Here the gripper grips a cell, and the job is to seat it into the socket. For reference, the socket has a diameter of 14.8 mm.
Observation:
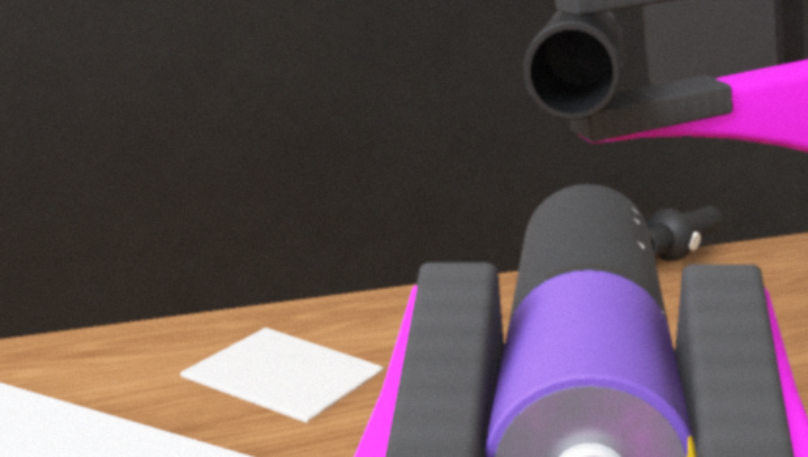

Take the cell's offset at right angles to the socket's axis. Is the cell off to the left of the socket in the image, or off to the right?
It's off to the right.
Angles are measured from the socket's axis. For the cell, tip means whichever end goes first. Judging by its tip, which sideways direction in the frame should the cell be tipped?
Right
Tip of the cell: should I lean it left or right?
Right.
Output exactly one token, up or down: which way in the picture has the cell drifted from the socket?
down
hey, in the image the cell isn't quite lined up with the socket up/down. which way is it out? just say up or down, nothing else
down
